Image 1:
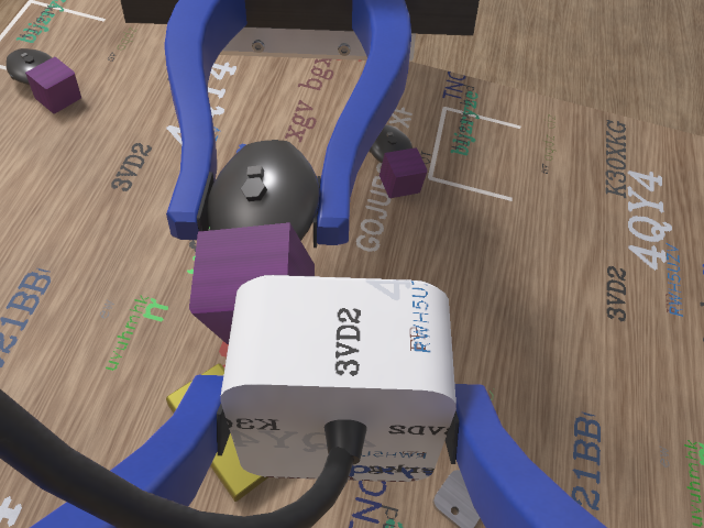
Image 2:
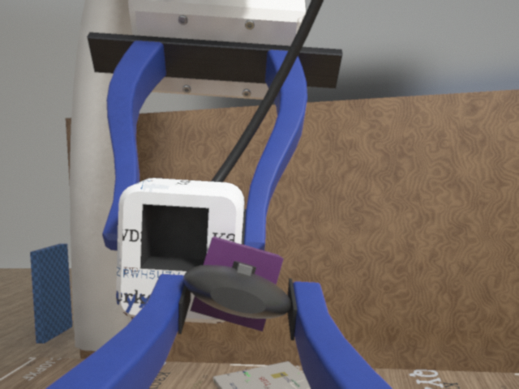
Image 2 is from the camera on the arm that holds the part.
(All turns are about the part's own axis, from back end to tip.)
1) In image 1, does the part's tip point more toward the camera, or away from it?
toward
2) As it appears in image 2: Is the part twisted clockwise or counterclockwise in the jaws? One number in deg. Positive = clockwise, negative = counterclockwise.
13
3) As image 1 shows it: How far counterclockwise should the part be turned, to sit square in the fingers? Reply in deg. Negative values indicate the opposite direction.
-13
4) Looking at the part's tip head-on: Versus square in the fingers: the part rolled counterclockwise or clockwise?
counterclockwise
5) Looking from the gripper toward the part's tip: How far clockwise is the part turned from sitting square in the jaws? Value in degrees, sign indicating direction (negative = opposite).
13
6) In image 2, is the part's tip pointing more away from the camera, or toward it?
away
